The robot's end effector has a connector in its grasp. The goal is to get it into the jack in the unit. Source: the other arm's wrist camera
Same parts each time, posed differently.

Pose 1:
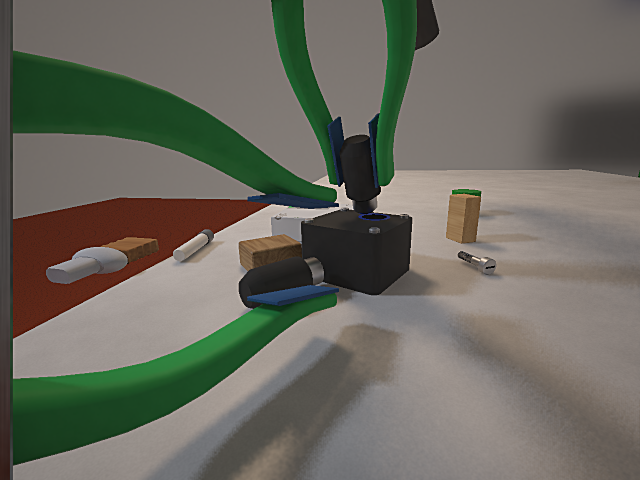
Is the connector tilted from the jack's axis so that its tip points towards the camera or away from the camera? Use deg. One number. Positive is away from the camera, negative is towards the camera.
+19
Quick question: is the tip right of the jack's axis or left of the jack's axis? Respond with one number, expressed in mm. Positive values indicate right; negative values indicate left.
-6.1
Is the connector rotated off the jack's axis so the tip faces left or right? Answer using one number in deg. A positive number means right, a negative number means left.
+7
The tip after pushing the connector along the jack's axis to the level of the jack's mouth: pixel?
(365, 216)

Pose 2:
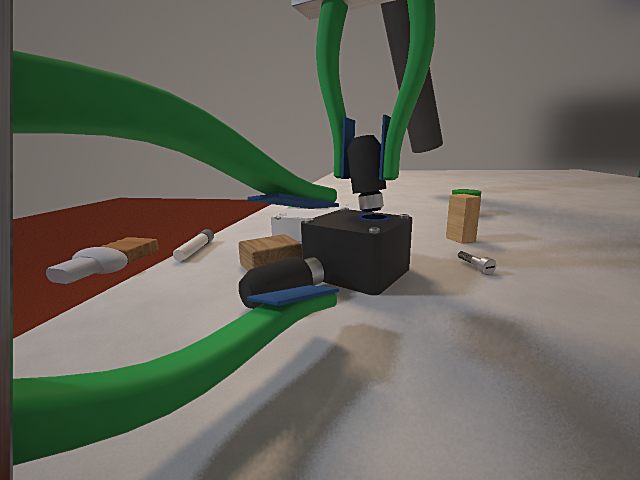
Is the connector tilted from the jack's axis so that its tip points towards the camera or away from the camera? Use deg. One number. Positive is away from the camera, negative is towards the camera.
-7
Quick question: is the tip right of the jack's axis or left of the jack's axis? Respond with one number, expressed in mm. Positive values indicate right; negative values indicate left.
-1.6
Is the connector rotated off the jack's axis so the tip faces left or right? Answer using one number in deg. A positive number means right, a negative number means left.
+9
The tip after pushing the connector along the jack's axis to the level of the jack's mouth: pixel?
(371, 215)

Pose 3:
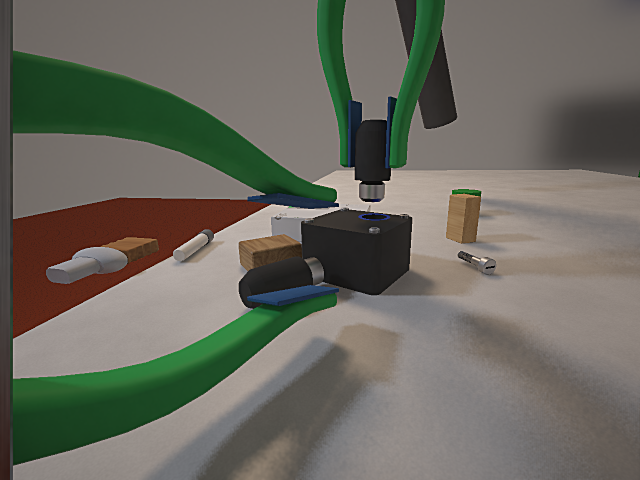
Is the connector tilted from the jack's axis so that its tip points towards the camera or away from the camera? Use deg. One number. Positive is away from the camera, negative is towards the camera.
-3
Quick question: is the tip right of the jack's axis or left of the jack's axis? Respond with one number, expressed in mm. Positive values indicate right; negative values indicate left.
-2.2
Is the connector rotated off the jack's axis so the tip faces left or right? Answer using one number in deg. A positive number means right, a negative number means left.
-1
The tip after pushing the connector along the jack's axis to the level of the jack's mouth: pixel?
(370, 218)

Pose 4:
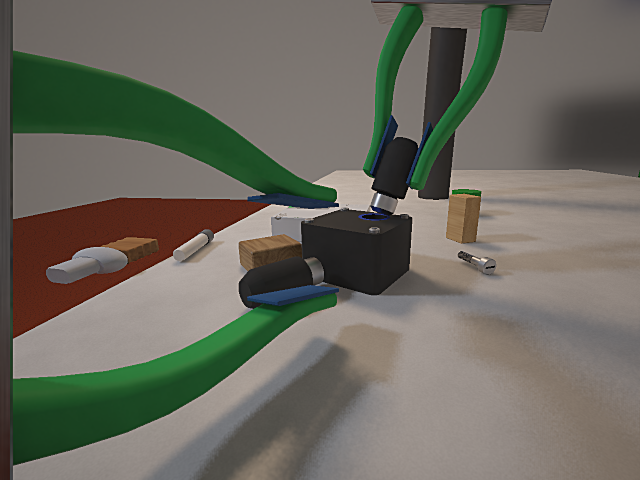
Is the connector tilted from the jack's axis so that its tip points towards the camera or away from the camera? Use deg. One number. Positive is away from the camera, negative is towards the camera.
-15
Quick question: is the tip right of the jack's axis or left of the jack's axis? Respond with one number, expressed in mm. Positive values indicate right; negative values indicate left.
+4.2
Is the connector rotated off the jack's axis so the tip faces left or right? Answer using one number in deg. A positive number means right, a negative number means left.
-18
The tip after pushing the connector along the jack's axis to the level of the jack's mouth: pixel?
(380, 217)

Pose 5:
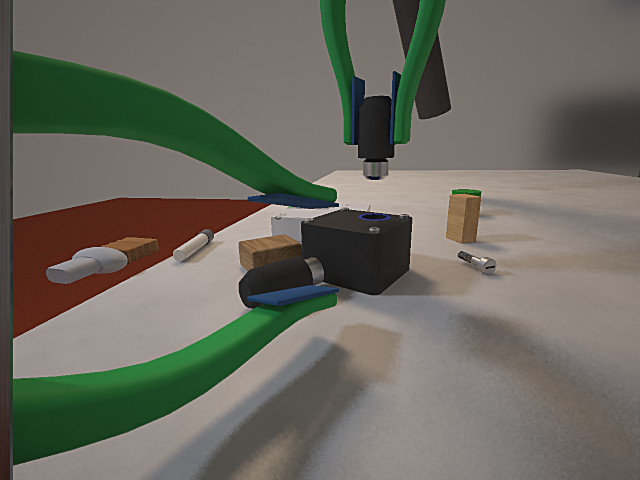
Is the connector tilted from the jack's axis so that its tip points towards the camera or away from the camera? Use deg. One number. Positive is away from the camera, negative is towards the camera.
0
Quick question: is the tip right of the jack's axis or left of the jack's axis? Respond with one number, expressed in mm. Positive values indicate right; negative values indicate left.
0.0
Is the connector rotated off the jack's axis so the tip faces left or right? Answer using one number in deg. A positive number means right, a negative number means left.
0
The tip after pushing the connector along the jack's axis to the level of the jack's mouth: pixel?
(374, 216)

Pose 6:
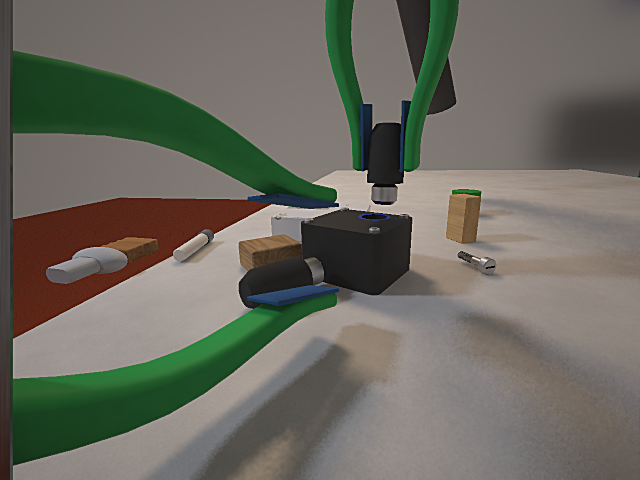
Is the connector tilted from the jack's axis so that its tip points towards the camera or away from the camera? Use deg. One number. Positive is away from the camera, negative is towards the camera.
-4
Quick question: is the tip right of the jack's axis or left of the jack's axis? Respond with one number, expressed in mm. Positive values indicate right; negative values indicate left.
+6.1
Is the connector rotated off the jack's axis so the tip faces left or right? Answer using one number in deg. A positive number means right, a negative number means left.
-1
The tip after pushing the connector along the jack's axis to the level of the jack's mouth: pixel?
(383, 218)
